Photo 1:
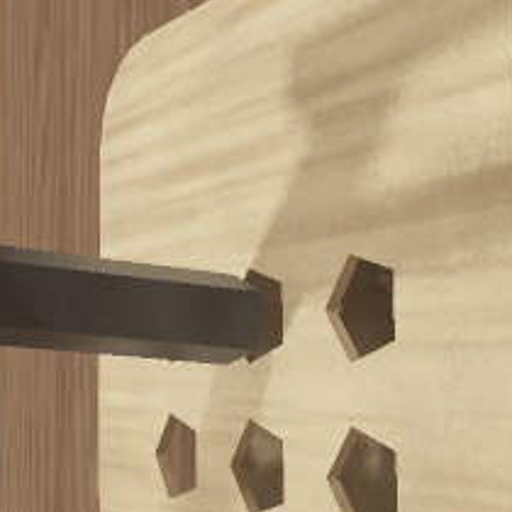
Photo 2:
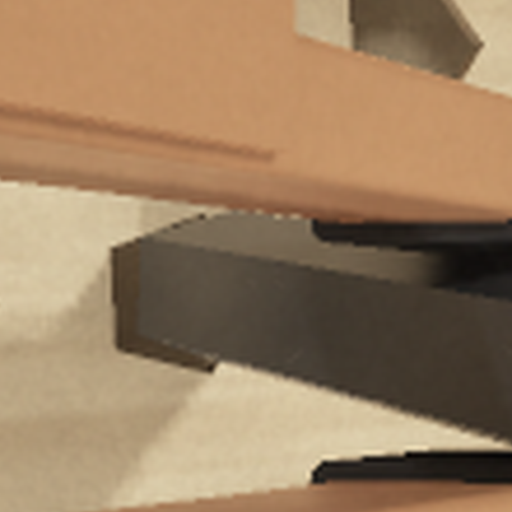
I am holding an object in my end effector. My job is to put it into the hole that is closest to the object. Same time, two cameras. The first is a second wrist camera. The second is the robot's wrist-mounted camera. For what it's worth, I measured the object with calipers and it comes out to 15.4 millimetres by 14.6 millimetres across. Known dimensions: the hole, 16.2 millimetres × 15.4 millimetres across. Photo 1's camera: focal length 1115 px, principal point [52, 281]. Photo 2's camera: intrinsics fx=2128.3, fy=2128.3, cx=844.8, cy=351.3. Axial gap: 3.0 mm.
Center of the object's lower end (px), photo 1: [238, 320]
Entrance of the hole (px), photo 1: [257, 315]
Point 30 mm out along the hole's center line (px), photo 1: [96, 309]
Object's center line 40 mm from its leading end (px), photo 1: [17, 296]
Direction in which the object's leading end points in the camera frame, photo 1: [0.91, 0.10, 0.41]
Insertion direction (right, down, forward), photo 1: [0.91, 0.04, 0.41]
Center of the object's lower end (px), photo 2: [204, 286]
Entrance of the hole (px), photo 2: [182, 295]
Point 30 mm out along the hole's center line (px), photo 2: [304, 302]
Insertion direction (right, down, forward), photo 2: [-0.61, -0.04, 0.79]
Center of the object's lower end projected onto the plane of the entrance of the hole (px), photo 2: [193, 286]
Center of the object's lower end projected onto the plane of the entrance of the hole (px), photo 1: [253, 320]

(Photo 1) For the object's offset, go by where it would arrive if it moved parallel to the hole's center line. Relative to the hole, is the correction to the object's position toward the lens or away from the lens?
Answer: Toward the lens

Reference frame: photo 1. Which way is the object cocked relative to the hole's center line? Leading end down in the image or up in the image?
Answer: Down

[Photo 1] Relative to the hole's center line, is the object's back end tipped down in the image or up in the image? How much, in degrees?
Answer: Up, 4°

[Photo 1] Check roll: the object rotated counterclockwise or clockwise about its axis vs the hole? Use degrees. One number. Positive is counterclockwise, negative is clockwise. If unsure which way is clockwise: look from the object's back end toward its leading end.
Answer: -4

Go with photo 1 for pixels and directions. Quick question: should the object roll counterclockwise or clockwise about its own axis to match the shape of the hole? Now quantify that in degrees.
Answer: Counterclockwise, 4°
